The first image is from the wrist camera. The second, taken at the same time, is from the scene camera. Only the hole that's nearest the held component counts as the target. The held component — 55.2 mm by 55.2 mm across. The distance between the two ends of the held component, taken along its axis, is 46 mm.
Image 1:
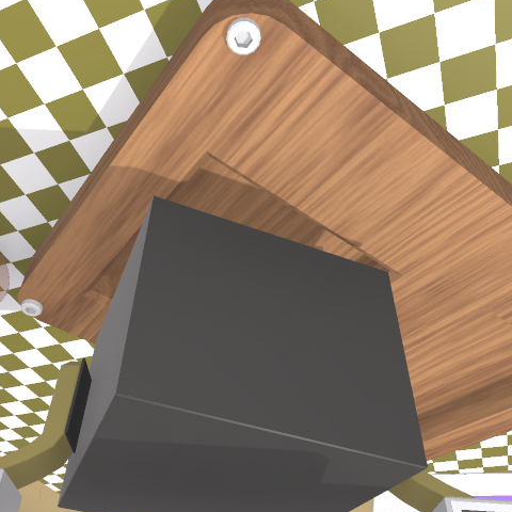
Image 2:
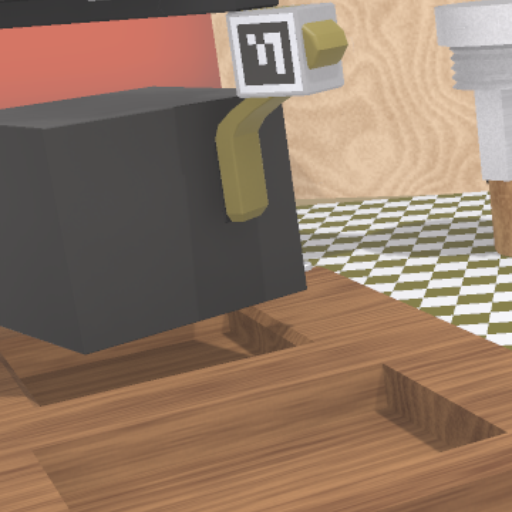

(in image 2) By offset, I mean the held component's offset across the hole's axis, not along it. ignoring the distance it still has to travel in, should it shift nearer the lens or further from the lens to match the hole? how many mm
nearer the lens, 2.1 mm
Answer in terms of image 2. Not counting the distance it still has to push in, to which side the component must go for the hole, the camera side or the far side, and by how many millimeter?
To the camera side, 2.1 mm.
